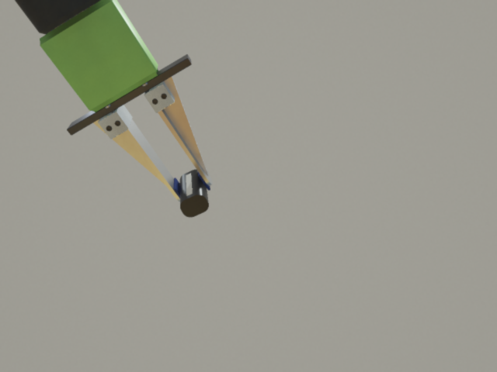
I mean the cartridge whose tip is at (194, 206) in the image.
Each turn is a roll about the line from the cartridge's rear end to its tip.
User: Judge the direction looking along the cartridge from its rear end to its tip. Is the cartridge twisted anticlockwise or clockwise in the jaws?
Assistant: anticlockwise

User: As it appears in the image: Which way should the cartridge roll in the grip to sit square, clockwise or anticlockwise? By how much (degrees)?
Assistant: anticlockwise, 5 degrees

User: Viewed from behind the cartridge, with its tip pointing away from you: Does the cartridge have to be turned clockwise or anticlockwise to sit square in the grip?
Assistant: clockwise

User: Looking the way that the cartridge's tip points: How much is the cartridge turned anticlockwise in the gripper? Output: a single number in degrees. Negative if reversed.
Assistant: 5
